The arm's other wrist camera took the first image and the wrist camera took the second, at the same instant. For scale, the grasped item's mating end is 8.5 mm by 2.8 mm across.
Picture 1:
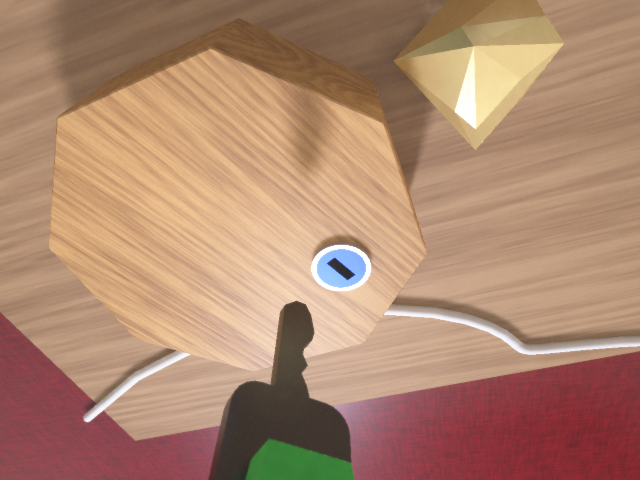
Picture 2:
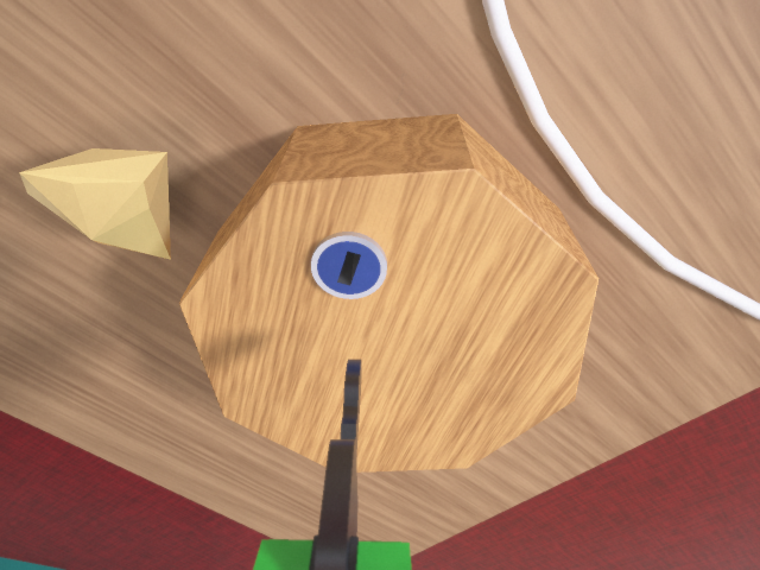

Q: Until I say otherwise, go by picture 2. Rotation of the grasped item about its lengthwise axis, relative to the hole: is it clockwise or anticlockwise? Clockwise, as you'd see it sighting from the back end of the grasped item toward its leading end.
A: Anticlockwise
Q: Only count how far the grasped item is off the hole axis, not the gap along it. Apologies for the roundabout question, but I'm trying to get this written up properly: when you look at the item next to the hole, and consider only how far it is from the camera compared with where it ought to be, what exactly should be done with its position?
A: Move it closer to the camera
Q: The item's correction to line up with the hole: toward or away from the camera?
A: Toward
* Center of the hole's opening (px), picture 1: [341, 269]
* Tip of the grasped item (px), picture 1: [298, 305]
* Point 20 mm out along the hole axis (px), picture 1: [342, 319]
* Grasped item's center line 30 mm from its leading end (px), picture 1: [289, 413]
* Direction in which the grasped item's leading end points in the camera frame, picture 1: [0.01, -0.59, 0.81]
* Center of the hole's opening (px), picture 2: [348, 268]
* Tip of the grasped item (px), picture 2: [355, 363]
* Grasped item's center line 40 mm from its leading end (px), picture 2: [339, 551]
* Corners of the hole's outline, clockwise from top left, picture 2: [347, 250], [361, 254], [350, 285], [337, 282]
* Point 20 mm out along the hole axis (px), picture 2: [342, 325]
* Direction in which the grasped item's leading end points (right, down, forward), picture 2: [0.01, -0.59, 0.81]
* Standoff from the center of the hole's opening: 19.0 mm
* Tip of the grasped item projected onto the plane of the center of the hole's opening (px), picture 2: [359, 308]
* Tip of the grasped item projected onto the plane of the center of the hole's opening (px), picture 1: [302, 259]
